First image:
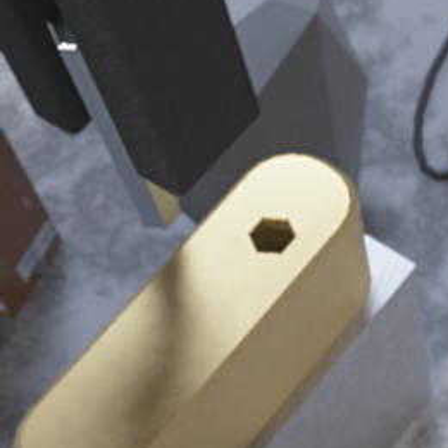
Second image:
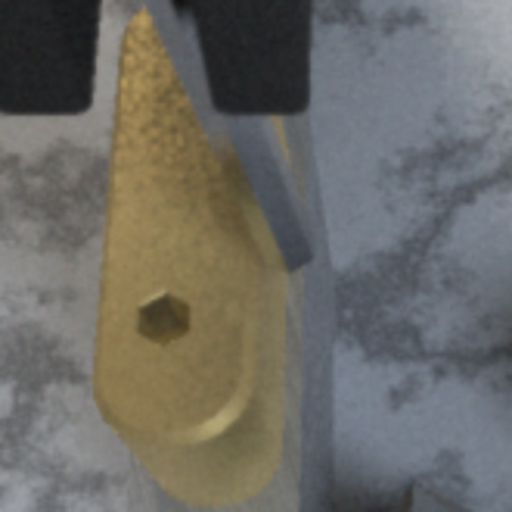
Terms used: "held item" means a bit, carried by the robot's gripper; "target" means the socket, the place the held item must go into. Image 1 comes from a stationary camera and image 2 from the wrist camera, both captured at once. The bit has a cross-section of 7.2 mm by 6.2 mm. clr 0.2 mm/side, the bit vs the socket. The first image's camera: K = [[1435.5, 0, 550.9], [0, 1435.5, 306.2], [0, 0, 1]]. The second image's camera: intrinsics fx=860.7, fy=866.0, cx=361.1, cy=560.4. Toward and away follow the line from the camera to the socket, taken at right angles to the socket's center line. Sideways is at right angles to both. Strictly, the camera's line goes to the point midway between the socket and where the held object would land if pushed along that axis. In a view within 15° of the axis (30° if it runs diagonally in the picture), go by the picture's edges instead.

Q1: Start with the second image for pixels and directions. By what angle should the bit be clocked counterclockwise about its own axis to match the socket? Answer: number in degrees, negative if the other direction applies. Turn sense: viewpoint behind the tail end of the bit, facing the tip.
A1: 0

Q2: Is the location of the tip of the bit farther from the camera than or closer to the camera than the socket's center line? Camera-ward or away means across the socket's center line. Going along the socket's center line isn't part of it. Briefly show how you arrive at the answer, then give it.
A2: The second image: tip at (292, 253), socket at (163, 318)
The first image: tip at (159, 211), socket at (272, 235)
Let g be the gap along the axis, d the offset away from the second image's camera, and s the offset to the right in the second image
s ≈ 18.4 mm
In the second image it looks 0.0 mm out along the axis: 0.55 g + 0.83 d - 0.12 s = 0.0
In the first image it looks 8.5 mm out along the axis: 0.54 g - 0.71 d + 0.45 s = 8.5
Solving: g = 2.1 mm, d = 1.3 mm
Final answer: Farther

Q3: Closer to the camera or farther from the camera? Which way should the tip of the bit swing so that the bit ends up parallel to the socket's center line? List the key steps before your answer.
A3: If it were straight, the bit would be seen about 35° from end-on
It's seen about 43° from end-on
Its tail end leans 43 - 35 = 8° farther from the camera, so its tip points closer to the camera
Final answer: Farther

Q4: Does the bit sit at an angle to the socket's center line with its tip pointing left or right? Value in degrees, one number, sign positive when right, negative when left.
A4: 6

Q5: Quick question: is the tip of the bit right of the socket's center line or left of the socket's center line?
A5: Right

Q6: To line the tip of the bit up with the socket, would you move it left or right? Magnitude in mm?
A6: Left, 18.4 mm
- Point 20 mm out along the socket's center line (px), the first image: (252, 166)
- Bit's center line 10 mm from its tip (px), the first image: (148, 187)
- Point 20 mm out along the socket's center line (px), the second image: (111, 220)
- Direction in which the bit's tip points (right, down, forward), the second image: [0.21, 0.34, 0.92]
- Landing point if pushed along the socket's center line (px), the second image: (294, 262)
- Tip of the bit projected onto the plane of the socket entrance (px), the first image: (162, 218)

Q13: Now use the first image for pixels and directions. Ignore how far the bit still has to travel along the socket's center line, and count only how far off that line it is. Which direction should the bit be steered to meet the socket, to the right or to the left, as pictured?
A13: It should be steered to the right.

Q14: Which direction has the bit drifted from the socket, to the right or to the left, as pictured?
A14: It has drifted to the left.

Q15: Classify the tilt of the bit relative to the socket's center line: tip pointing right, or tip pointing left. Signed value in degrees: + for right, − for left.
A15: 0
